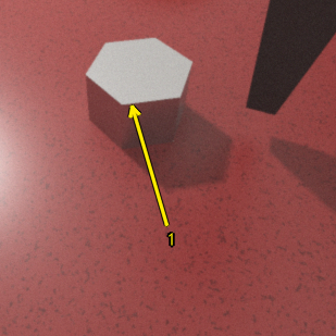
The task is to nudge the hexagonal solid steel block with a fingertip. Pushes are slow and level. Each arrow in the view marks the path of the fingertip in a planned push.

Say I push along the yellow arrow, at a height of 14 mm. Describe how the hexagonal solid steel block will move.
It slides, and turns clockwise by about 25° (seen from above).
